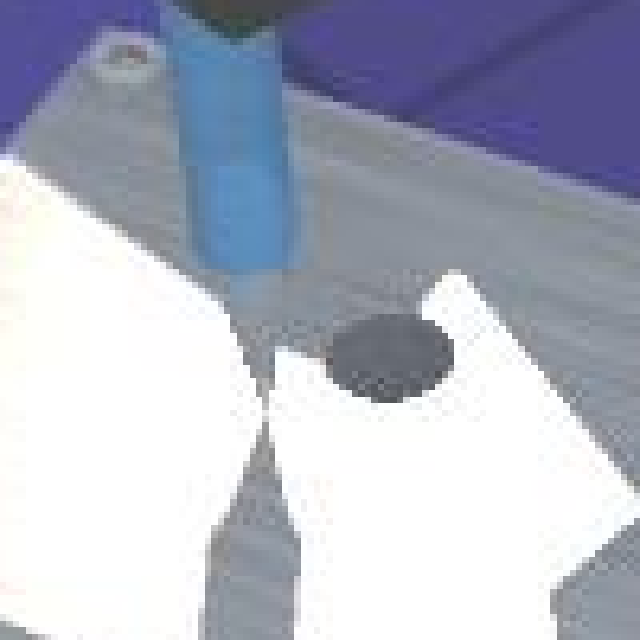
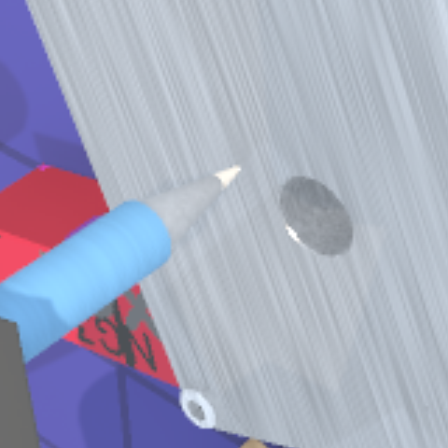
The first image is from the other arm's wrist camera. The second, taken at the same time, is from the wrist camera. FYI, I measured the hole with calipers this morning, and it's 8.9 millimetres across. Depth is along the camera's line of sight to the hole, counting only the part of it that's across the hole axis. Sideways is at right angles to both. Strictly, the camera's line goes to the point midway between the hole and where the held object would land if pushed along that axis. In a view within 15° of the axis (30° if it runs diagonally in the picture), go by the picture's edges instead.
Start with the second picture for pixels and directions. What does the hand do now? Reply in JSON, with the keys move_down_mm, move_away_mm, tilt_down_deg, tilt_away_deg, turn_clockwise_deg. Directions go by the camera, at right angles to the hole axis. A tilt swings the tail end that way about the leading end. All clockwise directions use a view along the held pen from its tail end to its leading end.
{"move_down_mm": 8.5, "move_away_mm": -4.8, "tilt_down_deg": 1, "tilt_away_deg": 4, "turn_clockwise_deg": 0}
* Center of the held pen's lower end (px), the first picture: (266, 407)
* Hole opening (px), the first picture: (389, 355)
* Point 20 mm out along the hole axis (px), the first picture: (374, 133)
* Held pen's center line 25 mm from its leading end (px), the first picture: (228, 108)
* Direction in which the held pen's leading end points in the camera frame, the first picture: [0.03, 0.62, 0.78]
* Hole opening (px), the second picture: (314, 217)
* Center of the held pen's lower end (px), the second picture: (237, 168)
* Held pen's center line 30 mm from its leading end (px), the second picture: (26, 313)
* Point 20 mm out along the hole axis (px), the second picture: (178, 326)
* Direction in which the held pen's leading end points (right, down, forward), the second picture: [0.65, -0.42, 0.63]
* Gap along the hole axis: 0.2 mm
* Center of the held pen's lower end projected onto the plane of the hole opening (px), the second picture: (238, 167)
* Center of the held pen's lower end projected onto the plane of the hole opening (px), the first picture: (266, 409)
